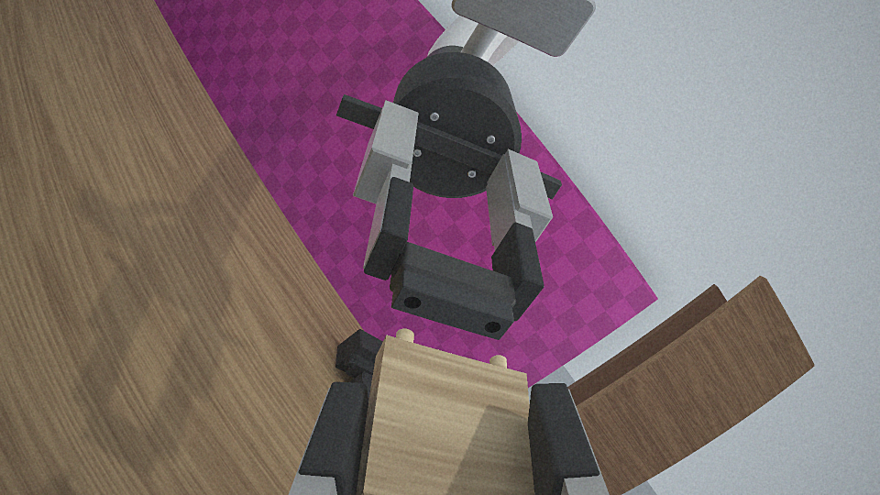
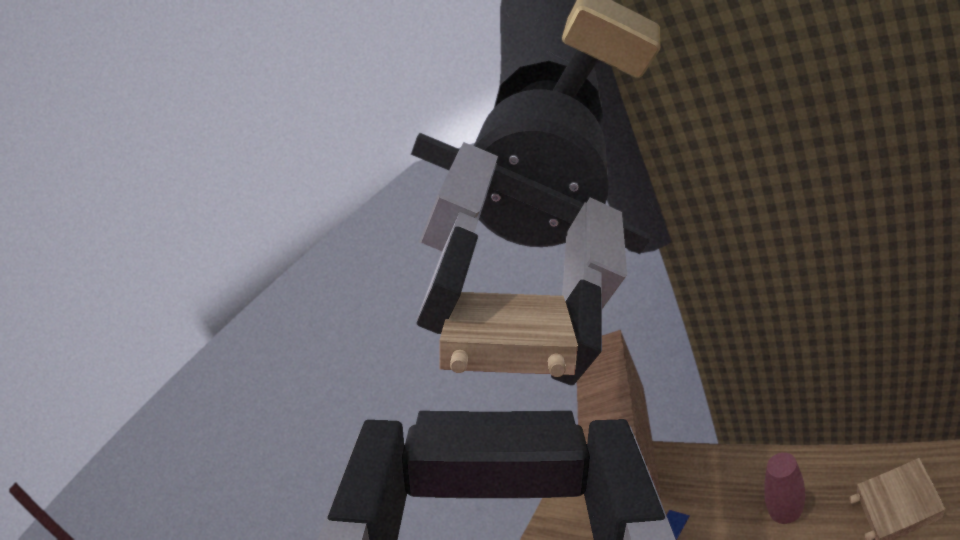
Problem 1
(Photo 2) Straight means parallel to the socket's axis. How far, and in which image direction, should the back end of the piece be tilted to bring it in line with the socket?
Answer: 2° to the left

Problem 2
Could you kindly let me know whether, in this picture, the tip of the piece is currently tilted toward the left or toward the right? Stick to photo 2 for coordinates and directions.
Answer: The tip is tilted toward the left.

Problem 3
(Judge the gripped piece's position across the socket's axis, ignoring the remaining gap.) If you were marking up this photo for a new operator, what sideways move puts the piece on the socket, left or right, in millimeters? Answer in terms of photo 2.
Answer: Left, 4 mm

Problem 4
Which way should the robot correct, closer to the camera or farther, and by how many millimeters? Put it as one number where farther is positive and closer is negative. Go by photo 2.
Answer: +8 mm

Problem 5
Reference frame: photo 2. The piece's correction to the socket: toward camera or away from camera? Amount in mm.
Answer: Away from camera, 8 mm.
